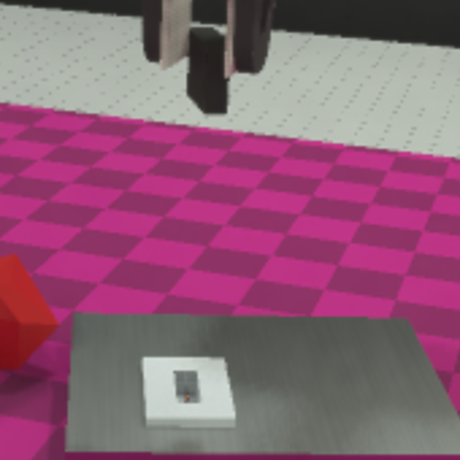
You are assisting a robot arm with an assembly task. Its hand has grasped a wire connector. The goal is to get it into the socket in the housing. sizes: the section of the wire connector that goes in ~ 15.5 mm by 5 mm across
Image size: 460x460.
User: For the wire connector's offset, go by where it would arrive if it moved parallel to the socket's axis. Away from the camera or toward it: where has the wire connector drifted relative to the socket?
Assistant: Toward it
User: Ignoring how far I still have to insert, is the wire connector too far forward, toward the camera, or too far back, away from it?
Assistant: It's too far forward.
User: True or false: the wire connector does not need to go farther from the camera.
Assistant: False
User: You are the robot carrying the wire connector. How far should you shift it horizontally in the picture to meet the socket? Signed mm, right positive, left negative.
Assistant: -1.2 mm
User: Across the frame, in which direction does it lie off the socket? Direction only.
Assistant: right
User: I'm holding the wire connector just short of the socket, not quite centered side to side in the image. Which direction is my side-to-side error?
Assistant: Rightward.
